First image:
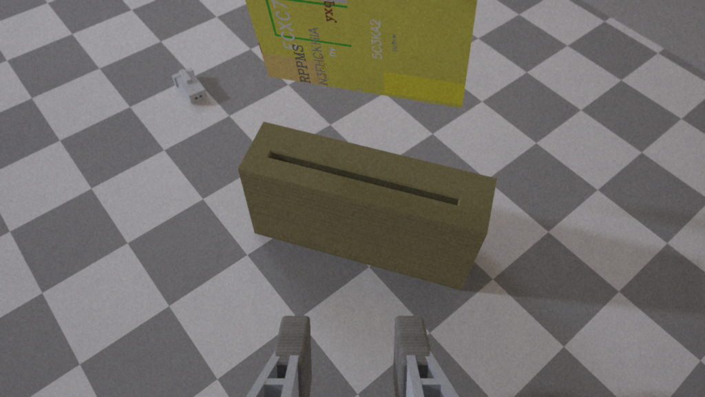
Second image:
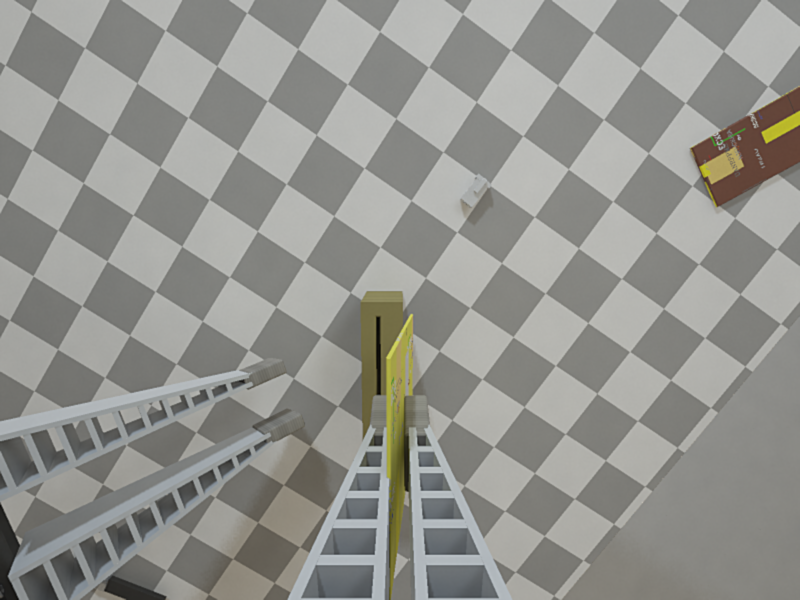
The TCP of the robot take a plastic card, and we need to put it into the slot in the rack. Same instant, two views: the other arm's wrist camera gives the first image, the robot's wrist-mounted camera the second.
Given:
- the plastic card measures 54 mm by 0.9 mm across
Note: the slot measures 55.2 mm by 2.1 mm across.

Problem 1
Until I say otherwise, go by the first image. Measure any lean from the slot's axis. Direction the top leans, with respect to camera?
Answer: Toward the camera.
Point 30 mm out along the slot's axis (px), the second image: (374, 401)
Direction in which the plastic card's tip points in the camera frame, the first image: [0.08, 0.52, 0.85]
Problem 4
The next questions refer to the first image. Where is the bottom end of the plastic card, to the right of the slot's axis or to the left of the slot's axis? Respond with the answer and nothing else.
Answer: Left
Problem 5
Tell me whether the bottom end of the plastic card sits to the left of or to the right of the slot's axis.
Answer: Left
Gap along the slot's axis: 18 mm
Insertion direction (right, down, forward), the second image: [0.00, -0.16, 0.99]
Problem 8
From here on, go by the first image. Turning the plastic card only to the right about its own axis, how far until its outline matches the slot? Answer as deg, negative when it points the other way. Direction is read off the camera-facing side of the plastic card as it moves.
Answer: 0
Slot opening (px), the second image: (378, 375)
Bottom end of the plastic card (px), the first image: (361, 91)
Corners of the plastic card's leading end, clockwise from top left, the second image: (410, 317), (413, 317), (412, 439), (410, 439)
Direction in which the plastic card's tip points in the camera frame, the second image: [0.08, -0.07, 0.99]
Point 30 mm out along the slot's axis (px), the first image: (366, 100)
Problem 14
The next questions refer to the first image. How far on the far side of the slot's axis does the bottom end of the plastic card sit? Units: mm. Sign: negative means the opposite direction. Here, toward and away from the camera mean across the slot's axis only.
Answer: 15
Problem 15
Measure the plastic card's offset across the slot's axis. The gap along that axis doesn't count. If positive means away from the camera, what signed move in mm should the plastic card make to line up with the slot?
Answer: -15 mm
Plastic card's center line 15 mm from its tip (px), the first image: (357, 48)
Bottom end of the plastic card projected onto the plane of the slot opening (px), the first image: (359, 135)
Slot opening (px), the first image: (361, 177)
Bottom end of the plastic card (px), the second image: (411, 379)
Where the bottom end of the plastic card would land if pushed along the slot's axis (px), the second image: (410, 365)
